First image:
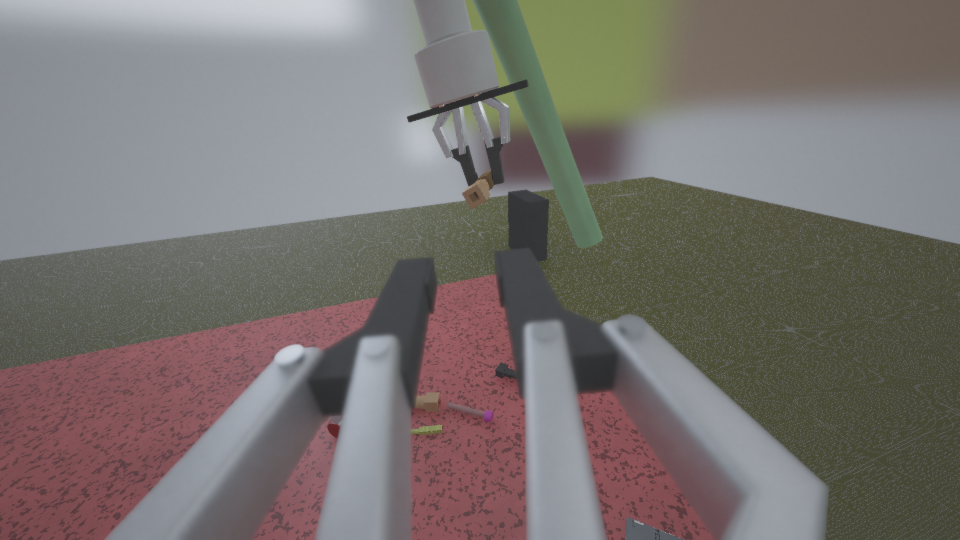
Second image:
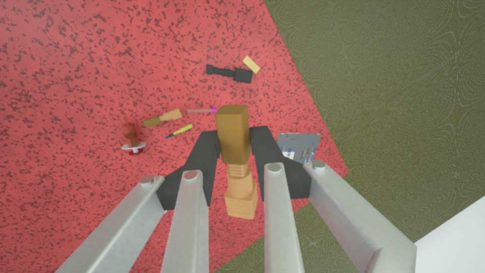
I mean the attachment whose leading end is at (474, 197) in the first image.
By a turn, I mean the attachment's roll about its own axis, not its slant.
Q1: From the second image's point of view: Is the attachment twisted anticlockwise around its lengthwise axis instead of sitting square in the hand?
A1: No
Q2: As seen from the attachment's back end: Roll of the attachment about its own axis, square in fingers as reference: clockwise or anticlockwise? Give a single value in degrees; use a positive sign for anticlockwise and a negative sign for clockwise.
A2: -16
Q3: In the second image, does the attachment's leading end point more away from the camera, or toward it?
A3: Away
